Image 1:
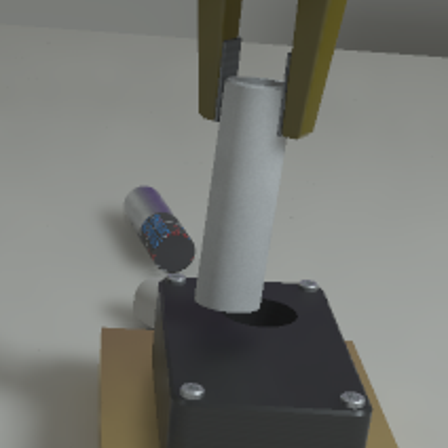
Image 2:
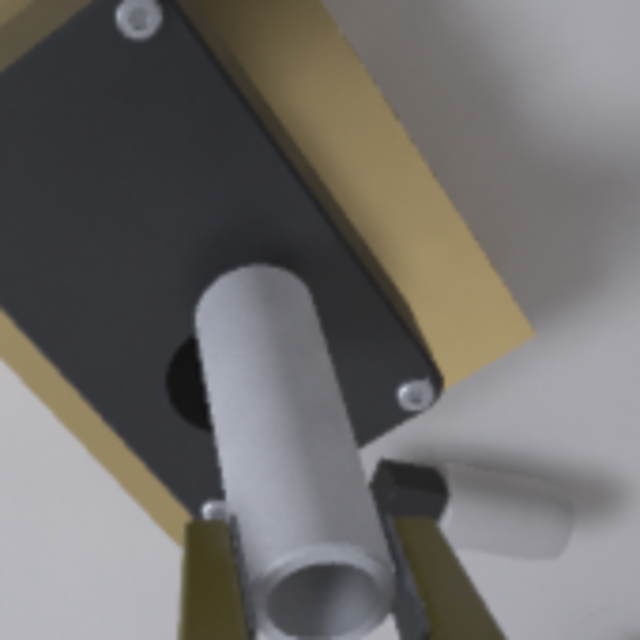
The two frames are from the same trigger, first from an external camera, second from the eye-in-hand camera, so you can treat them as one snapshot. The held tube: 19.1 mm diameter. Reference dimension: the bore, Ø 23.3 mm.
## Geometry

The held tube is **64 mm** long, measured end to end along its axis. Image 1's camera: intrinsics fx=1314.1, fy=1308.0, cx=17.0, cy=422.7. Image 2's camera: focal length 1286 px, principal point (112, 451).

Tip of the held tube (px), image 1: (227, 302)
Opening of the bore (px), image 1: (258, 312)
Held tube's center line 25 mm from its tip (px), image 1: (239, 219)
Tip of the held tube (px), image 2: (254, 316)
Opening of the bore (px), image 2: (232, 379)
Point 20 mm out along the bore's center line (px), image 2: (246, 444)
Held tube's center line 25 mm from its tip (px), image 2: (277, 410)
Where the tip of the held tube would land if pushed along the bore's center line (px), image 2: (249, 294)
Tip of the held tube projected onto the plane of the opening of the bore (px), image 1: (224, 325)
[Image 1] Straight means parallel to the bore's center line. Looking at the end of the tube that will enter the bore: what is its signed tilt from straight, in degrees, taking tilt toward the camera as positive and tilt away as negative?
5°
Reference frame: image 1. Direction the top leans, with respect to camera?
Away from the camera.
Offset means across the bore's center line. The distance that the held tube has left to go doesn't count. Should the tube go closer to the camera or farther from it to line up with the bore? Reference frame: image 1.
Farther
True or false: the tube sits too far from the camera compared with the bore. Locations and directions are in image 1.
False
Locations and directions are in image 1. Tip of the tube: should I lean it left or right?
Right.
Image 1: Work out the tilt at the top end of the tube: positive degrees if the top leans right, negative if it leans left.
+2°
